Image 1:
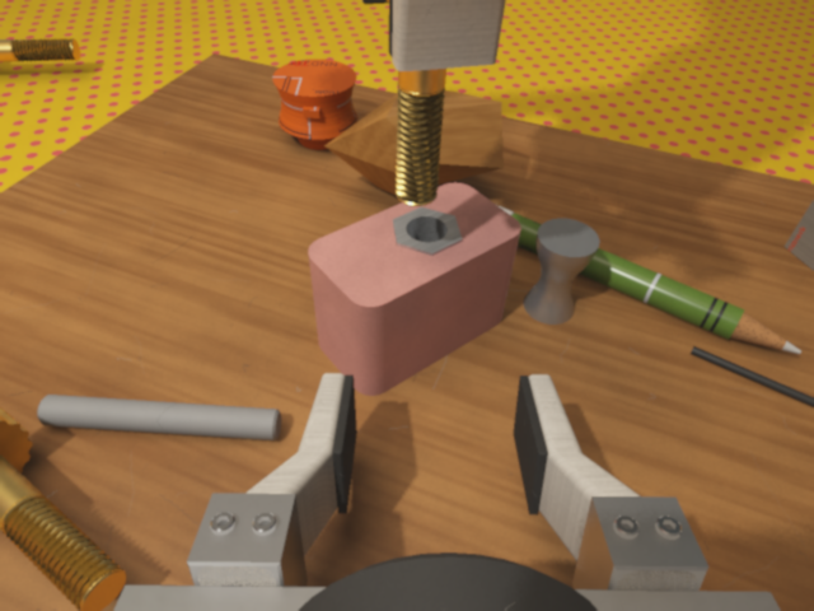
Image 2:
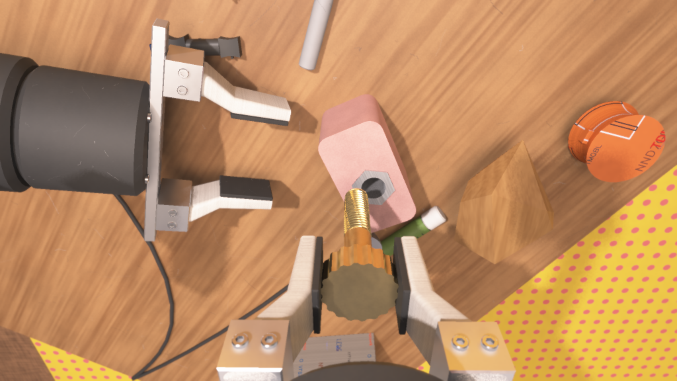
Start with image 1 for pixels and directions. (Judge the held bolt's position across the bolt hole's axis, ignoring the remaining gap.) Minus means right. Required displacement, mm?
-3.7 mm

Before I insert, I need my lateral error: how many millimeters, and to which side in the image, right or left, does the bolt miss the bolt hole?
3.7 mm, left

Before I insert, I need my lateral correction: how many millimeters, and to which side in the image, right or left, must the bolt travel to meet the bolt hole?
3.7 mm, right

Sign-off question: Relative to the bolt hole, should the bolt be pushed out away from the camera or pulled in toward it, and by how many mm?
Out away from the camera, 11.6 mm
